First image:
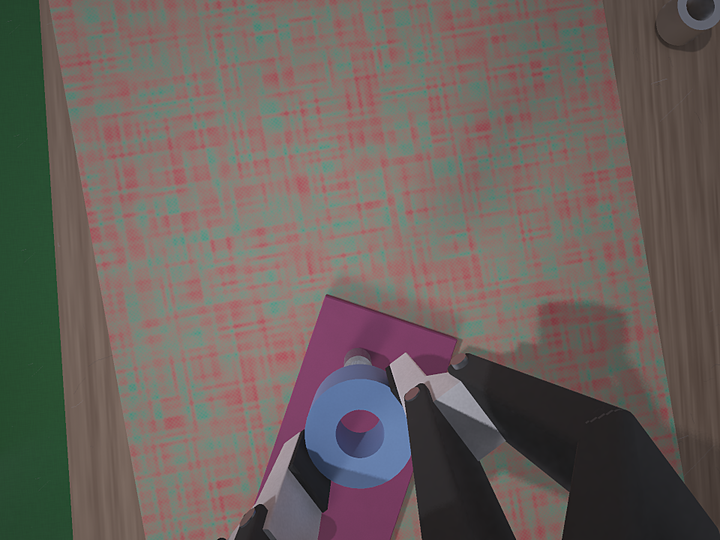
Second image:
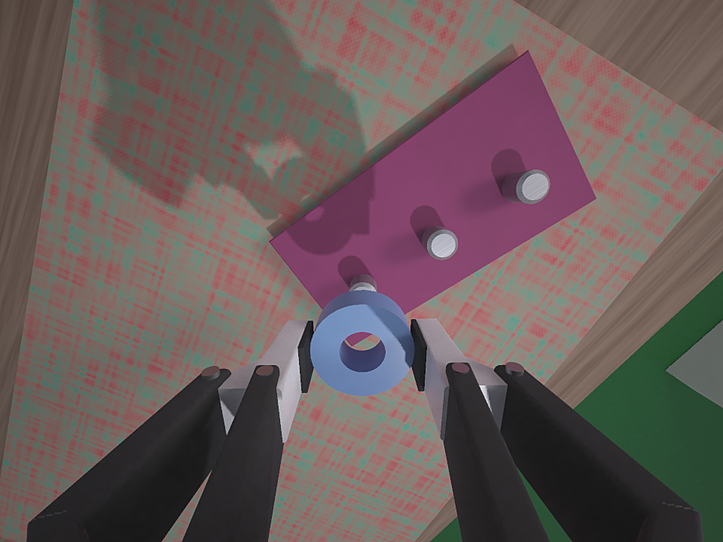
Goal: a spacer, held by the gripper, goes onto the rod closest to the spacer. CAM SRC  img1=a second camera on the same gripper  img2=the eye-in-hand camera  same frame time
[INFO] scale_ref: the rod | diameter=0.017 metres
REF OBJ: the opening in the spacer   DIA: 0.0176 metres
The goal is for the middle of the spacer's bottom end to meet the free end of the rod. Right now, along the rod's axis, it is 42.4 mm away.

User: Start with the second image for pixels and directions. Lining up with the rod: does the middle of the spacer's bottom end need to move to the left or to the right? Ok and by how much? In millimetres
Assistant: 1 mm left
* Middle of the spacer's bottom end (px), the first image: (359,411)
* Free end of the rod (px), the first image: (358,371)
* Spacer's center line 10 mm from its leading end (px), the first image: (360,425)
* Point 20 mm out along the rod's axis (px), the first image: (359,386)
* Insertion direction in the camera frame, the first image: [-0.03, 0.00, 1.00]
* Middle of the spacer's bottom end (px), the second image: (362,332)
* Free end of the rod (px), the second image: (362,297)
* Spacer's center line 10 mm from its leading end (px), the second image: (362,345)
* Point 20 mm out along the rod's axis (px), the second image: (361,311)
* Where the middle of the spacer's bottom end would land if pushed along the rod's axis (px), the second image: (364,296)
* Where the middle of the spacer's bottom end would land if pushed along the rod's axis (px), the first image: (357,373)
